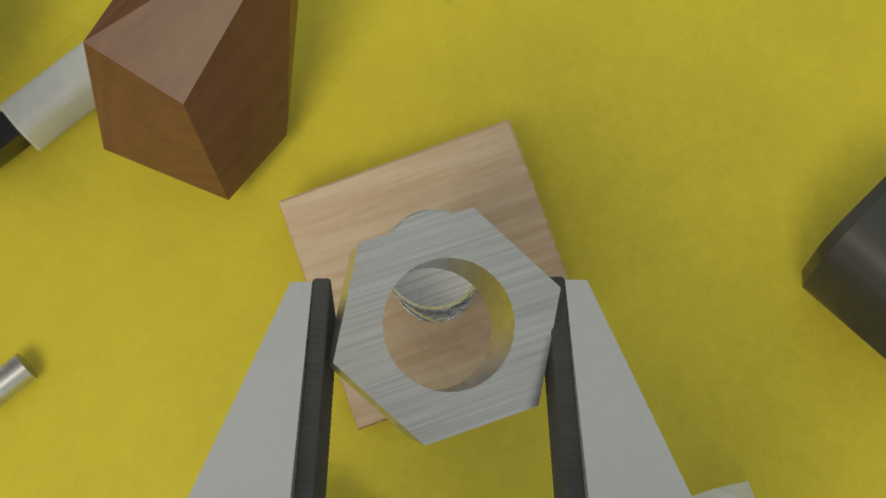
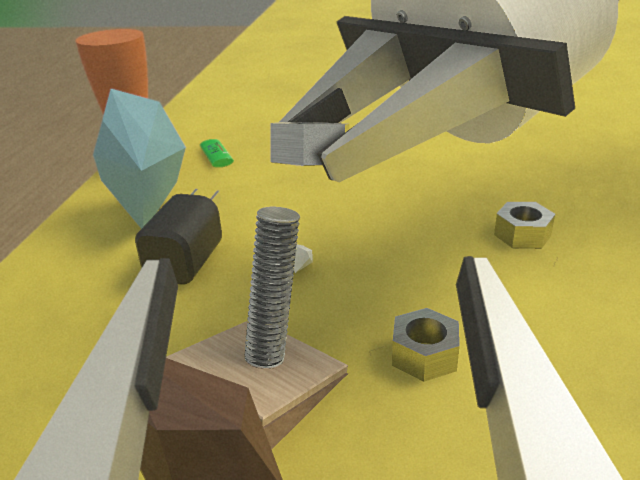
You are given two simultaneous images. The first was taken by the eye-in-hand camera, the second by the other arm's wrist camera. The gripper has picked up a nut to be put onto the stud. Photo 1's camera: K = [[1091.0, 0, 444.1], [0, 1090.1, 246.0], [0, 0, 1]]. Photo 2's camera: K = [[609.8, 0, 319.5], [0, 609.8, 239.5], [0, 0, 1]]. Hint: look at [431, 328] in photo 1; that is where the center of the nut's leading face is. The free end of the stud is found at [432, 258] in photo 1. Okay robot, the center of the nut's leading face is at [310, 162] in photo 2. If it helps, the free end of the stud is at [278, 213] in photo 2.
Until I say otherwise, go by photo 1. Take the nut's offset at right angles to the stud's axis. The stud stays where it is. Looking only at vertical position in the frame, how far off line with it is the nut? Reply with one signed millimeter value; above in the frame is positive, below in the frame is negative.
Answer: -11.0 mm
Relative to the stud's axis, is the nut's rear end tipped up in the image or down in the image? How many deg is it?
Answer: up, 1 deg
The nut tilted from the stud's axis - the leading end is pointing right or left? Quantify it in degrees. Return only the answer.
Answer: left, 10 deg
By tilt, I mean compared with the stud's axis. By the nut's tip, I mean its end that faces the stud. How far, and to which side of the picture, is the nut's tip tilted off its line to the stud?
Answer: 10° to the left
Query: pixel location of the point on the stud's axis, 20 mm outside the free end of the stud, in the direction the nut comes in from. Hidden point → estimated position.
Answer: [431, 245]
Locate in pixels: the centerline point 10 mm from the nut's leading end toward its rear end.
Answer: [444, 325]
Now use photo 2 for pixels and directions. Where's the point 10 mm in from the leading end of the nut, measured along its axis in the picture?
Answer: [310, 133]
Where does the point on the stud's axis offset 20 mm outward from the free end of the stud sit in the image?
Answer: [284, 158]
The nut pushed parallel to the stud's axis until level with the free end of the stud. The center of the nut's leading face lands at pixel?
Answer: [304, 210]
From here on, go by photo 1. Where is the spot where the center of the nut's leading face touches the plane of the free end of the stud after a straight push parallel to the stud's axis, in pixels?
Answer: [433, 331]
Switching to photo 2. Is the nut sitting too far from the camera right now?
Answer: Yes
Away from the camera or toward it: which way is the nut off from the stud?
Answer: away
